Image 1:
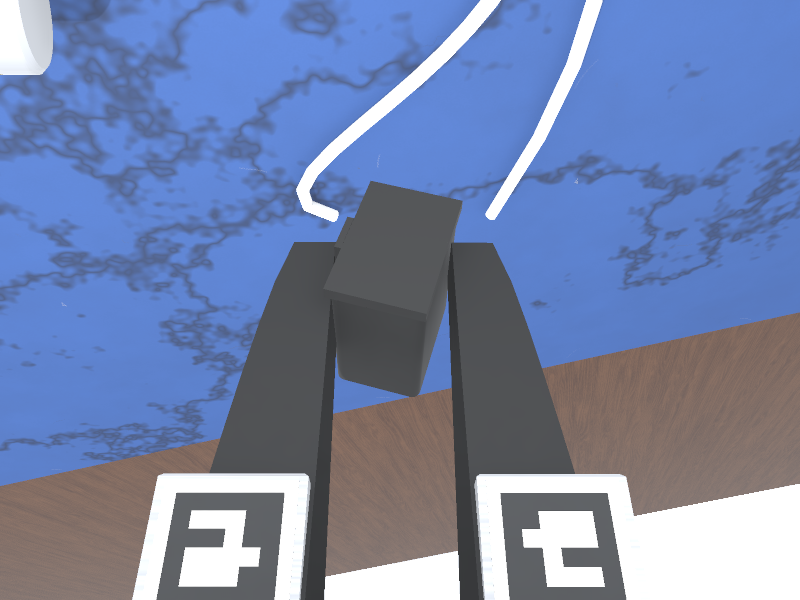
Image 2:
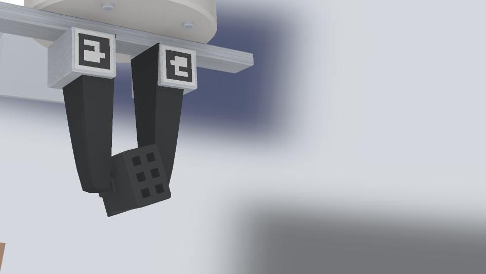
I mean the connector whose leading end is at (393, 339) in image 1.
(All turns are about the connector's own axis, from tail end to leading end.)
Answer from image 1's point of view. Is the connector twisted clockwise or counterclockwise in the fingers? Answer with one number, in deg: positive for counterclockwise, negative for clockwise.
-16

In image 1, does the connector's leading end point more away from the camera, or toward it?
away
